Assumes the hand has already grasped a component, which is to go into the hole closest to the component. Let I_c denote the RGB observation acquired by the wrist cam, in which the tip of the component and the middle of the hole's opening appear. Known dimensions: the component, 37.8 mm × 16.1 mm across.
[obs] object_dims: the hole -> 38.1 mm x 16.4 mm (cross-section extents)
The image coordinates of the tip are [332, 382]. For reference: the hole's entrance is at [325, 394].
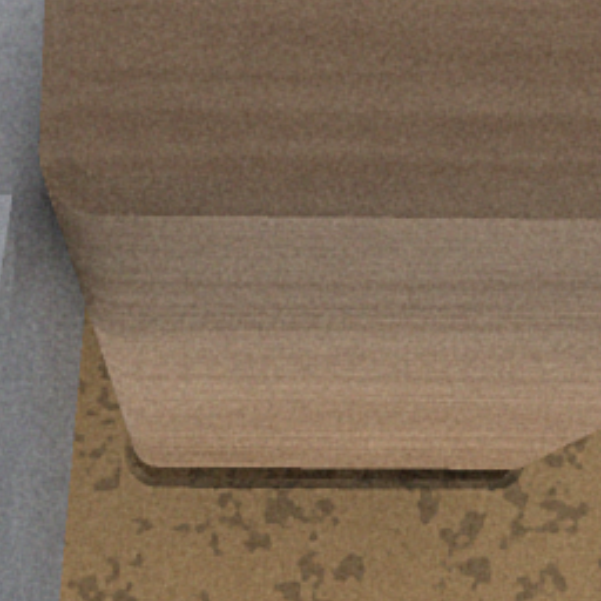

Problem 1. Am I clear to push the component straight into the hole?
Yes. It's lined up and straight, so slide it straight in.
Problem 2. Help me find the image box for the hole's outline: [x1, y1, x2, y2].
[133, 310, 517, 479]
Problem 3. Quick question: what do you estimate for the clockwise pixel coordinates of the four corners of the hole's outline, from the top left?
[137, 310], [510, 313], [517, 479], [133, 476]
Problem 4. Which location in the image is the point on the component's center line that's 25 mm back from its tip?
[352, 347]
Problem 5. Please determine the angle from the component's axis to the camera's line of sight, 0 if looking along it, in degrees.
7.6
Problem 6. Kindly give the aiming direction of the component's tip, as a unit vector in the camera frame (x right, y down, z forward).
[-0.01, 0.33, 0.94]
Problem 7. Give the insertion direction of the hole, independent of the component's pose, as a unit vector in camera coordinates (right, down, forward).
[-0.01, 0.33, 0.94]
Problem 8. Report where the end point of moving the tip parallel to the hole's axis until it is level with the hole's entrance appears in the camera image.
[325, 395]
